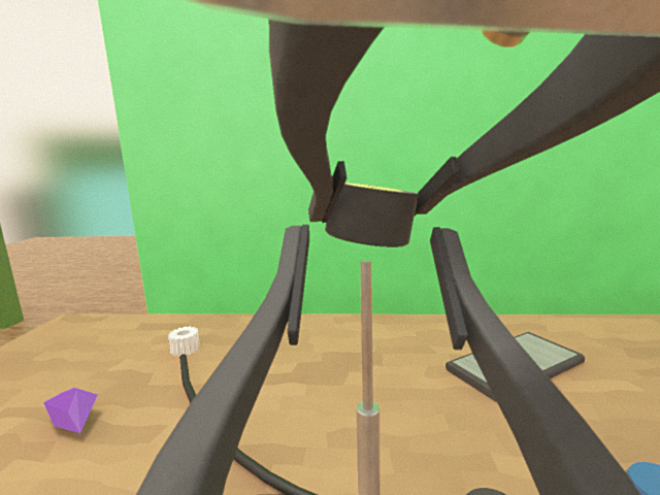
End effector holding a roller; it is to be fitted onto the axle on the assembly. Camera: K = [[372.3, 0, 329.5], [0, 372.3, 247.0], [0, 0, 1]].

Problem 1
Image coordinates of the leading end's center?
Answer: (366, 237)

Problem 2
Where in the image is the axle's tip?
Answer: (365, 260)

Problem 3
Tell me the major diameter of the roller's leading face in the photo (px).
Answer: 85 px

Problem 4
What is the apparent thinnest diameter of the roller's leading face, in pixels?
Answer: 14 px

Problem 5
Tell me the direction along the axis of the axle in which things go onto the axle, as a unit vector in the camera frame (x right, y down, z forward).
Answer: [0.04, 0.97, 0.23]

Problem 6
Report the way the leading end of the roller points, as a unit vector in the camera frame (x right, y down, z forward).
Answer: [-0.13, 0.97, 0.21]

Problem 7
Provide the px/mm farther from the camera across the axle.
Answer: 0.7

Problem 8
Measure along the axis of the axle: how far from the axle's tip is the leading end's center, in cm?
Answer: 0.90 cm

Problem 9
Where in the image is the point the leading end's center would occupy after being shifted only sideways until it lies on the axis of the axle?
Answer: (365, 236)

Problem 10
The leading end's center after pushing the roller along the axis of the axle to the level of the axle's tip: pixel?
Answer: (366, 261)

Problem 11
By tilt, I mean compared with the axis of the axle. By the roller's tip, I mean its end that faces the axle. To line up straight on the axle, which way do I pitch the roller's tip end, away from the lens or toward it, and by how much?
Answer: Away from the lens, 2°

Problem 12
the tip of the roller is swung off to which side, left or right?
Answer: left

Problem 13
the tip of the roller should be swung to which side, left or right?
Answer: right
